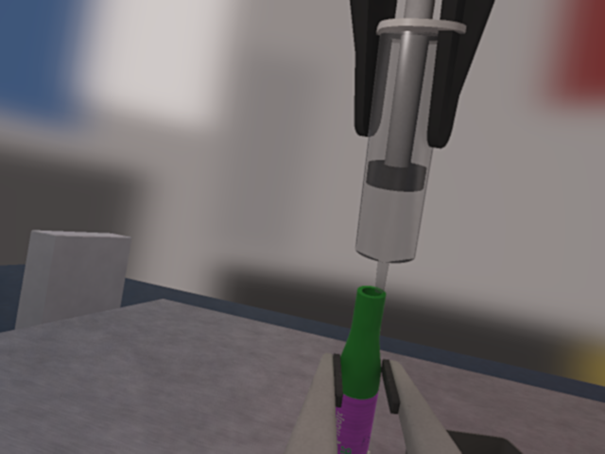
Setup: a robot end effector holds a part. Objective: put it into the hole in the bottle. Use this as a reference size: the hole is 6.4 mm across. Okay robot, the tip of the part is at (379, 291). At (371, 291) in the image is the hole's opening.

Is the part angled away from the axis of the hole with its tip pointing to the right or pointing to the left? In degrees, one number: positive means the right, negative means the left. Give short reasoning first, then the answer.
Tip at (379, 291)
50 mm back along its center line: (401, 134)
If it were straight, that would be at (405, 135)
The difference has a component of 3.9 px to the left
At about 3.53 px/mm, that's 3.9 / 3.53 = 1.1 mm
Its rear end leans asin(1.1 / 50) = 1° that way, so its tip points to the right
Answer: +1
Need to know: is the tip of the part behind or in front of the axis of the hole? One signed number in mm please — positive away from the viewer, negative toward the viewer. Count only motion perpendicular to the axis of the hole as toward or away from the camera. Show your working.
Tip at (379, 291), hole at (371, 291)
Gap along the axis ≈ 0.2 mm
Pushed straight in, it lands at (379, 291)
Its miss has a component of 1.4 px away from the viewer
Scale that way ≈ 1.27 px/mm
Offset = 1.4 / 1.27 = 1.1 mm
Answer: +1.1
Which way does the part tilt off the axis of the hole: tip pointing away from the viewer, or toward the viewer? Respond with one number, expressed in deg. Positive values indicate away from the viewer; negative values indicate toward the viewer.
+2
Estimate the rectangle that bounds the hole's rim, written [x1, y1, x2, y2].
[361, 287, 381, 296]
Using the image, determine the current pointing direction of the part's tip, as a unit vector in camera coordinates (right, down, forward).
[-0.07, 0.95, 0.31]
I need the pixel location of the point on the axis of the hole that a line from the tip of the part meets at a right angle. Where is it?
(371, 291)
